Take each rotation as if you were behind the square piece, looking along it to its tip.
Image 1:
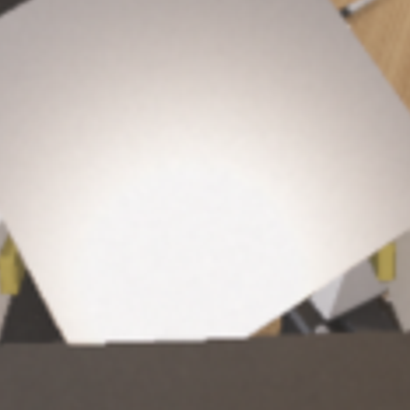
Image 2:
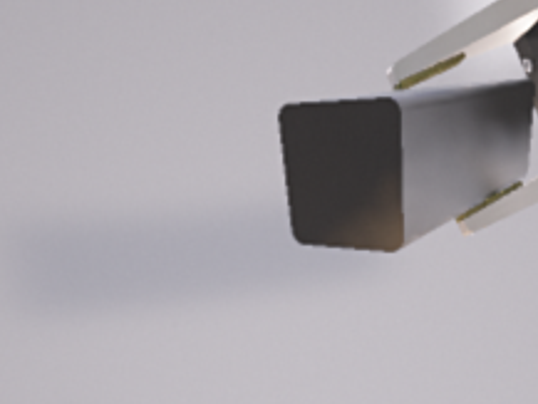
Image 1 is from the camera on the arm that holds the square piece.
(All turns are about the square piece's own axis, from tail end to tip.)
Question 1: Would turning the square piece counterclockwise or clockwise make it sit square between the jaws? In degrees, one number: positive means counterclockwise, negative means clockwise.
-29
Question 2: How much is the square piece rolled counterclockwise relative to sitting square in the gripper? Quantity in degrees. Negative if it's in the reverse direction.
29
